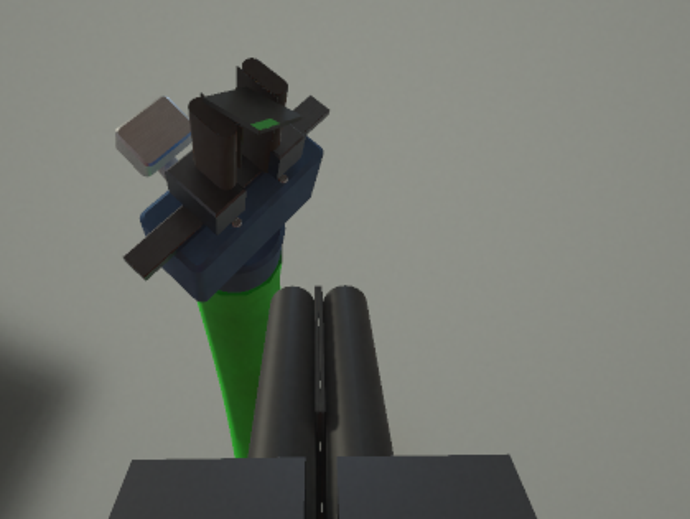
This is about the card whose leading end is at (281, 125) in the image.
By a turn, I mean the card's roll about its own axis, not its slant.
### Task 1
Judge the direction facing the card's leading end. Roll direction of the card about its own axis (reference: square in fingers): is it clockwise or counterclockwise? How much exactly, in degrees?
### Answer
25 degrees clockwise

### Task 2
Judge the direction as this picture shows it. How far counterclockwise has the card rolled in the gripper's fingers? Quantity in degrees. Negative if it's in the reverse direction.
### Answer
-25

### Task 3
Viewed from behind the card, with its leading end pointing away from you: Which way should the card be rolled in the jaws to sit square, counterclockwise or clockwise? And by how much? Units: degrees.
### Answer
25 degrees clockwise
